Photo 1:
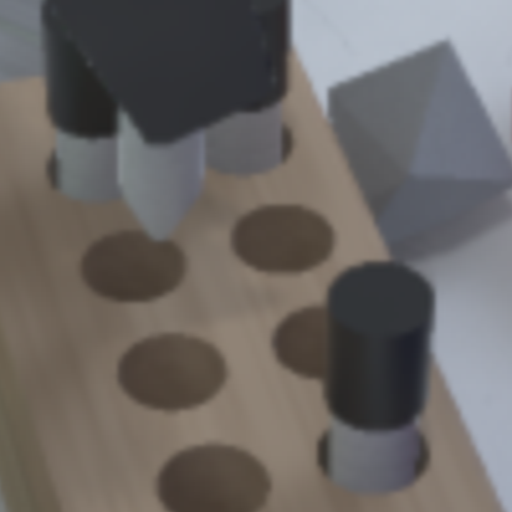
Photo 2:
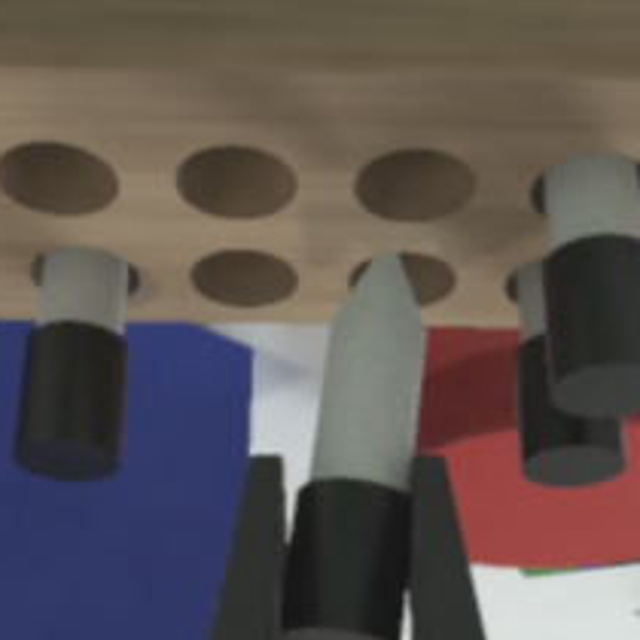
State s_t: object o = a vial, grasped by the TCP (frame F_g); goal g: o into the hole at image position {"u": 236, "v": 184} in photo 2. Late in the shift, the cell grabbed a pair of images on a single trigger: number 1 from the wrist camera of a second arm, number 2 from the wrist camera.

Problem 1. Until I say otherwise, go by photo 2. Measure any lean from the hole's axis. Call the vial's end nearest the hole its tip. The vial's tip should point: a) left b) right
a
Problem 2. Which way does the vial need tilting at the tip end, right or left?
Left
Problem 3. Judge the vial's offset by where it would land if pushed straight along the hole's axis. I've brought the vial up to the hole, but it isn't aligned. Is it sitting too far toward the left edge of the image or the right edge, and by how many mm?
The right edge, 15.3 mm
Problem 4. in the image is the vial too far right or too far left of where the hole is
too far right
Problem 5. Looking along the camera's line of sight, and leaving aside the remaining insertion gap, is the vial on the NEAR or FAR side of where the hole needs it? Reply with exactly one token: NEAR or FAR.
FAR
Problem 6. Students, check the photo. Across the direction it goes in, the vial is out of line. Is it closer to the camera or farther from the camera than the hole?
Farther
